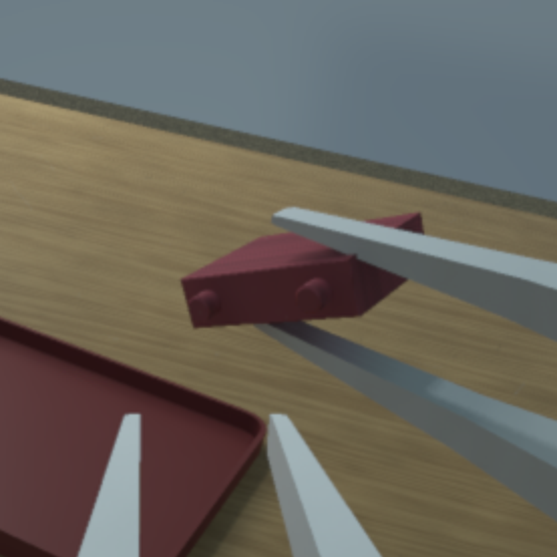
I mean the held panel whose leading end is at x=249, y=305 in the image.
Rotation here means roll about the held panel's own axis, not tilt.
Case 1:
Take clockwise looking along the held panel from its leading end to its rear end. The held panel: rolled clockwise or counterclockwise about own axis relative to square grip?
counterclockwise

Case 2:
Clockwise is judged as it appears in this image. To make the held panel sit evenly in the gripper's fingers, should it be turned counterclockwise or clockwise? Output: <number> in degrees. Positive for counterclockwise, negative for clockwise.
-27

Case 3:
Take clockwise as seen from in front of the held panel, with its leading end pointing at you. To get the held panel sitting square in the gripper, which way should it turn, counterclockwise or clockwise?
clockwise

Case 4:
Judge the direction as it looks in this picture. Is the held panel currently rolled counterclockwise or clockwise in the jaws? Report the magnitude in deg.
counterclockwise, 27°
